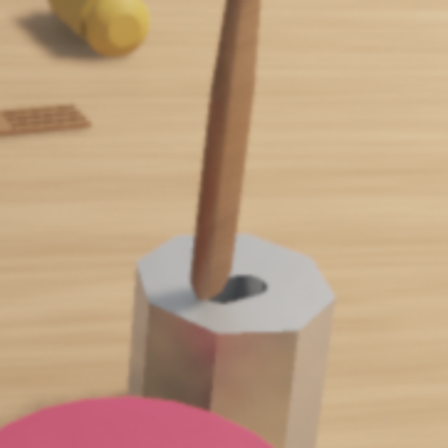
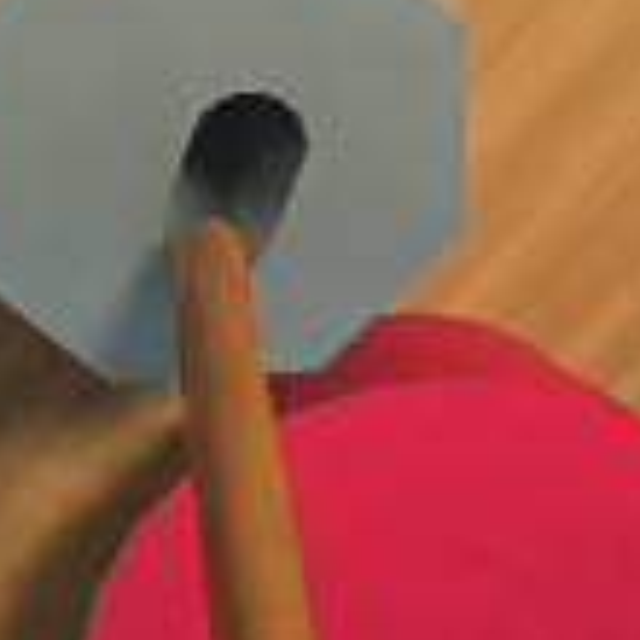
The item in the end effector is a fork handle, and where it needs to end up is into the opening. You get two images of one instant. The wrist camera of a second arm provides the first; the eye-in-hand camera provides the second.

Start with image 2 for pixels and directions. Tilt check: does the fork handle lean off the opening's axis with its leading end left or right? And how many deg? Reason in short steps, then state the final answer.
Leading end at (202, 261)
30 mm back along its center line: (239, 502)
If it were straight, that would be at (222, 498)
The difference has a component of 16.4 px right
At about 17.66 px/mm, that's 16.4 / 17.66 = 0.9 mm
Its tail end leans asin(0.9 / 30) = 2° that way, so its leading end points left
Answer: 2° left
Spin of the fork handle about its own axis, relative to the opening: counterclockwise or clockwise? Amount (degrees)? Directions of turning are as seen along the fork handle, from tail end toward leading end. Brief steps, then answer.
Across its leading end, its midline runs from (184, 262) to (220, 261)
Matched to the opening, that would run from (185, 256) to (219, 266)
So it's rolled about 18° counterclockwise
Answer: 18° counterclockwise
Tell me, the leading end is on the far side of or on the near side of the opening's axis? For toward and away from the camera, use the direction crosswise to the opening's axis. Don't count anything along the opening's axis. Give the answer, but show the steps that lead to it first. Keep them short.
Image 2: leading end at (202, 261), opening at (232, 187)
Image 1: leading end at (208, 293), opening at (233, 288)
Let g be the gap along the axis, d the offset away from image 2's camera, and s the offset to the right in image 2
s ≈ -2.6 mm
In image 2 it looks 4.9 mm out along the axis: 0.42 g + 0.91 d + 0.02 s = 4.9
In image 1 it looks -1.4 mm out along the axis: 0.86 g - 0.45 d - 0.21 s = -1.4
Solving: g = 0.5 mm, d = 5.2 mm
Answer: Far side
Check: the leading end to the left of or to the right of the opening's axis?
Left
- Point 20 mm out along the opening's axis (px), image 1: (243, 194)
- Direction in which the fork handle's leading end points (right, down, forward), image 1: [-0.07, 0.94, 0.32]
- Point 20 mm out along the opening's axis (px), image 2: (249, 326)
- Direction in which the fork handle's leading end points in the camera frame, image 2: [-0.04, -0.28, 0.96]
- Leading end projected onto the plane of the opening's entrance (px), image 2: (202, 258)
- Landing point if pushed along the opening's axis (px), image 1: (208, 295)
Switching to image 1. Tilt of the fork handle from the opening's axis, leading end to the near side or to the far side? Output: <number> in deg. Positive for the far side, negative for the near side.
+1
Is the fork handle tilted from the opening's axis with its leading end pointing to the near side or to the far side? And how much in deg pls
1° to the far side
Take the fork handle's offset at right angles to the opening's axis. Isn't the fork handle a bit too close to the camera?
Yes
